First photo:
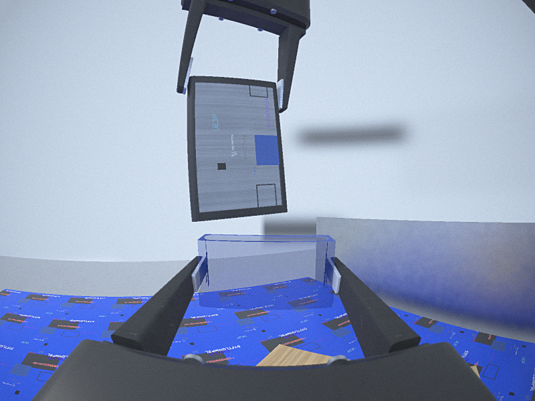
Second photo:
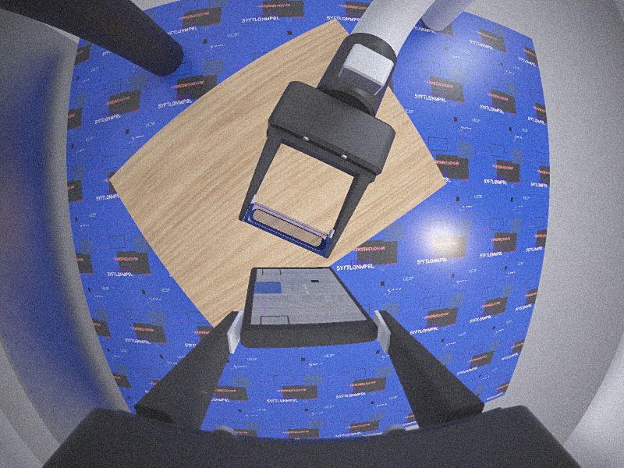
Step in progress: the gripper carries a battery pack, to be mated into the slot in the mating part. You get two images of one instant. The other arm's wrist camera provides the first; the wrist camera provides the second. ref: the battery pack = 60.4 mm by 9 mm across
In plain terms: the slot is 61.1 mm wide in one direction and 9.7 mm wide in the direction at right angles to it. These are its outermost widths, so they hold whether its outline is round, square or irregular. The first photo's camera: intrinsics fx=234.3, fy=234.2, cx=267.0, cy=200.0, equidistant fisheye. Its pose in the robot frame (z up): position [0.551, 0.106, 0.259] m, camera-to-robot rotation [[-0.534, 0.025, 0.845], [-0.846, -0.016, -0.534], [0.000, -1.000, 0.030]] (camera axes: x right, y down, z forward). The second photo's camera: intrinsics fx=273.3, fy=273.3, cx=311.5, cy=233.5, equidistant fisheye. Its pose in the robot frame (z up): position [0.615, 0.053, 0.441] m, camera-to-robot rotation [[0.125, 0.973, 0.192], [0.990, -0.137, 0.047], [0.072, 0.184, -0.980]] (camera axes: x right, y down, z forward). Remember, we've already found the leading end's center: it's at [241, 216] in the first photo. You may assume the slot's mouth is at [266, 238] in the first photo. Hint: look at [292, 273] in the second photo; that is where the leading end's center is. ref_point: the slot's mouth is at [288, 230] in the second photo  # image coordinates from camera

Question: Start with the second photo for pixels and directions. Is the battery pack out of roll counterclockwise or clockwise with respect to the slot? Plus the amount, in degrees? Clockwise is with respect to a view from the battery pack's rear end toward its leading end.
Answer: 23 degrees counterclockwise

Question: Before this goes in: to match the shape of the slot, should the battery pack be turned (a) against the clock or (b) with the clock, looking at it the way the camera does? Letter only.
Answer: b

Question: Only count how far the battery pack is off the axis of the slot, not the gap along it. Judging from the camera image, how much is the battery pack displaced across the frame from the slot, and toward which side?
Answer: 2.7 mm toward the right

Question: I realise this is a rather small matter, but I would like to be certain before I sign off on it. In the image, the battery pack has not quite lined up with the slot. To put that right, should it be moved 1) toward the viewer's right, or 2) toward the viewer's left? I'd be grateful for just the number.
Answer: 2

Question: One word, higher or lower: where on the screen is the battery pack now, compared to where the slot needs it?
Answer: lower

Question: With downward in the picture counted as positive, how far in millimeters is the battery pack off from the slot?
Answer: +30.4 mm

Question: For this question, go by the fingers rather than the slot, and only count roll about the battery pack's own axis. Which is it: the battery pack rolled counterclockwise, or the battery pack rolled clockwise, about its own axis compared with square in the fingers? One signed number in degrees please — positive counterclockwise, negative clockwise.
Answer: -2

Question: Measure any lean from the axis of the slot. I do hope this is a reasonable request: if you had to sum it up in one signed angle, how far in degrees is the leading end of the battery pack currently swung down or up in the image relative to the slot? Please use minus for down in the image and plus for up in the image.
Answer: +5°

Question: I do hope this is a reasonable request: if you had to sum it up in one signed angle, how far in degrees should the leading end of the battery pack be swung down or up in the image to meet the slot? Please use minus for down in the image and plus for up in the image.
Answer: -5°

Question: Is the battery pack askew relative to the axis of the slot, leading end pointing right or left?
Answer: Left

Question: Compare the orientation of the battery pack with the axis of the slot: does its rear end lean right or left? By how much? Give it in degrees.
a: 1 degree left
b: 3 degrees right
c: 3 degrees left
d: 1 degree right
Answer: b

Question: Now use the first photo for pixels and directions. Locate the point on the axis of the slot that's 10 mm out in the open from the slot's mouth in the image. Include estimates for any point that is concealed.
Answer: [266, 218]

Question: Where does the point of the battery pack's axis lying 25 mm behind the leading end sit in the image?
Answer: [238, 175]

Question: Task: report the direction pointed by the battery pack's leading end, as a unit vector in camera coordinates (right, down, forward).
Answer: [0.08, 1.00, 0.01]

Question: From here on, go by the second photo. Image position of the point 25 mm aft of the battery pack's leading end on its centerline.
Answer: [296, 285]

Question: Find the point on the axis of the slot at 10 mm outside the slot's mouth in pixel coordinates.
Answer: [288, 231]

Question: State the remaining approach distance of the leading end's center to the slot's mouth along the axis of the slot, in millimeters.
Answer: 7.0 mm

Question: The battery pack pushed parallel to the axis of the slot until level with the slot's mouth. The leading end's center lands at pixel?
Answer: [292, 270]

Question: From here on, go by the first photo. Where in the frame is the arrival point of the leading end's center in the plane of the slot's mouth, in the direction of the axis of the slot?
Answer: [241, 228]
